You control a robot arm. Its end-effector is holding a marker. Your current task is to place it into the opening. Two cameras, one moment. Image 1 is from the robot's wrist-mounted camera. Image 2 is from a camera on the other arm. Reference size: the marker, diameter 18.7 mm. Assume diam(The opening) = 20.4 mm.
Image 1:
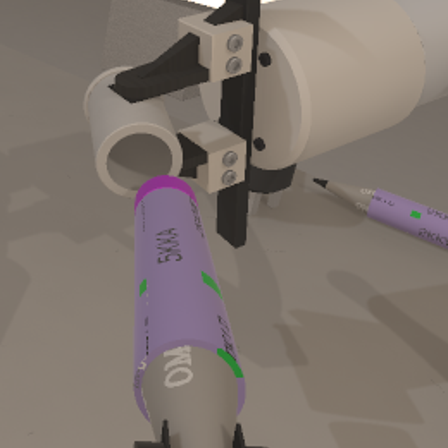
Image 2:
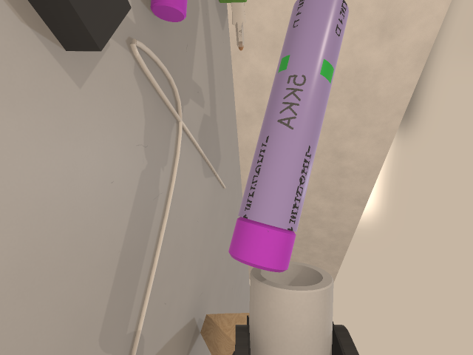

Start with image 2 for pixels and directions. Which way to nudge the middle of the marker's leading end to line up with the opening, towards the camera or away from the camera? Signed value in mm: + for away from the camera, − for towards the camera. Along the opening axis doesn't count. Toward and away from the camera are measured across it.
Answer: 9
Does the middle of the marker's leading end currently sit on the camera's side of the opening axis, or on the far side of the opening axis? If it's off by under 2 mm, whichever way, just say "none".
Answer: camera's side
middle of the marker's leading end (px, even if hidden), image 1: [165, 203]
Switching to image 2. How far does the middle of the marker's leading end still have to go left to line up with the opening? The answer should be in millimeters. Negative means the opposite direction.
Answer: -11
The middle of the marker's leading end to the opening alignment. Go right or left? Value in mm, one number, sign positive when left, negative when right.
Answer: -11
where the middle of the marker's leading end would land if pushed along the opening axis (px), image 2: [256, 280]
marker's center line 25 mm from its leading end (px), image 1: [169, 237]
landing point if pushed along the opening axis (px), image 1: [162, 193]
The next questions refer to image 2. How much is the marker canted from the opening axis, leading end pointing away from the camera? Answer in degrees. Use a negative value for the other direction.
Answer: -9
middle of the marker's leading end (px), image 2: [257, 262]
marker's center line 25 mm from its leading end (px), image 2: [276, 184]
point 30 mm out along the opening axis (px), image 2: [292, 183]
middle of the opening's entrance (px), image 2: [290, 273]
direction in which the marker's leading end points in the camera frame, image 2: [-0.26, 0.96, -0.11]
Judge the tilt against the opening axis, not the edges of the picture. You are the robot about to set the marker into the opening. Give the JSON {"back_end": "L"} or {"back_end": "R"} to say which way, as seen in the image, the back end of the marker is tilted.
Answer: {"back_end": "R"}
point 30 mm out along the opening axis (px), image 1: [155, 221]
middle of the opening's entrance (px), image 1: [139, 162]
